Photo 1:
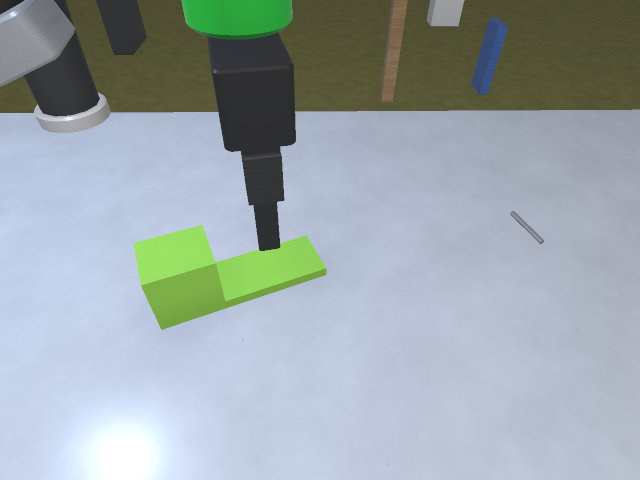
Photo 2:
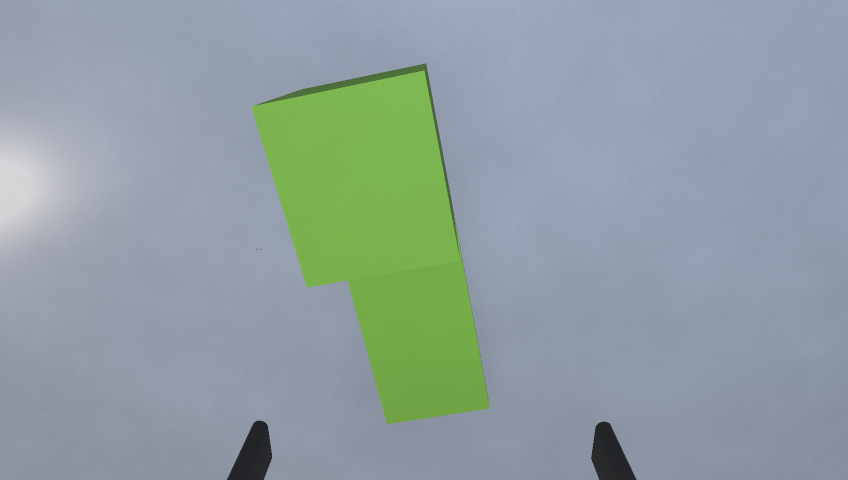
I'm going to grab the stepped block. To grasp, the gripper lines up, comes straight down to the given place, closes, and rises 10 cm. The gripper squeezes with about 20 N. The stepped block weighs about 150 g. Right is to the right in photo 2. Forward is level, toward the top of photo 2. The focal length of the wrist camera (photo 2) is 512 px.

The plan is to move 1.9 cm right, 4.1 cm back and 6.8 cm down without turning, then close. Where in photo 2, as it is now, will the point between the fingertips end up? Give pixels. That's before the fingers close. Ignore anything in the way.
(472, 403)

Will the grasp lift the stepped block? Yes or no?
No

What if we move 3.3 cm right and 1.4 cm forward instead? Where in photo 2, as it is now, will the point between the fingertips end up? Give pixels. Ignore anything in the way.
(550, 401)

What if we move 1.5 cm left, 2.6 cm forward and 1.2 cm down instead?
(378, 341)

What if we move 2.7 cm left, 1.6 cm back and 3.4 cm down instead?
(355, 406)

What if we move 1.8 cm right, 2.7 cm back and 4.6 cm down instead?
(475, 410)

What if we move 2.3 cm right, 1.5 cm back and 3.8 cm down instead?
(494, 399)

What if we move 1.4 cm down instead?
(430, 408)

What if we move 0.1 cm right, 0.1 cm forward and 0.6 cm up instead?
(436, 453)
